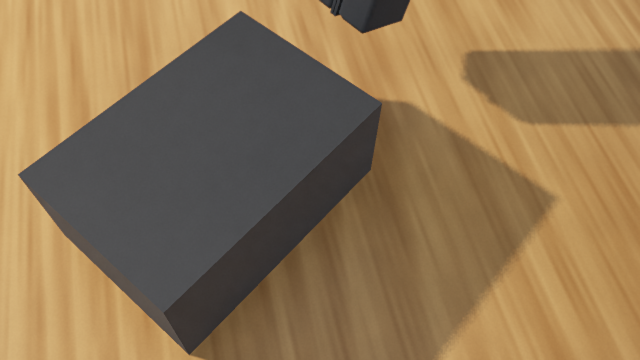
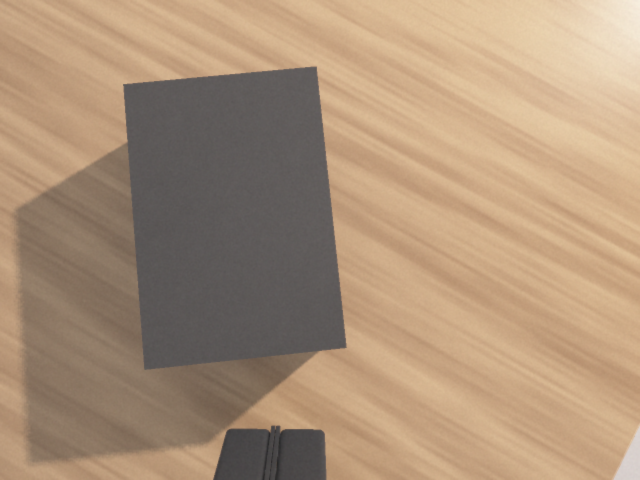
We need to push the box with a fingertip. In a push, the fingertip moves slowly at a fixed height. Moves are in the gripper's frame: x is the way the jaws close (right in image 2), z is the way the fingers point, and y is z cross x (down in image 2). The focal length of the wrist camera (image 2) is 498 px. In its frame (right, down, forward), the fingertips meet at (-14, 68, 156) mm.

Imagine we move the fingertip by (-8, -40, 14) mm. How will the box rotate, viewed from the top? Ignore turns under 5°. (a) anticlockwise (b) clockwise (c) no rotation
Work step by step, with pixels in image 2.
The push goes from (275, 457) to (252, 320).
In image 2, it goes mostly up.
The center of mass is at (241, 221). Projected to the push's height, it's at (235, 215).
The push's line passes through the center of mass.
Pushing up, through the center of mass, slides it with almost no turn.
Answer: c

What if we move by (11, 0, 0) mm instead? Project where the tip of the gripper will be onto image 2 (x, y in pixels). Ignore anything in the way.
(311, 457)

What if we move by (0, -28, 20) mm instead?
(279, 345)

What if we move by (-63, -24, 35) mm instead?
(111, 336)

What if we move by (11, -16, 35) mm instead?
(312, 357)
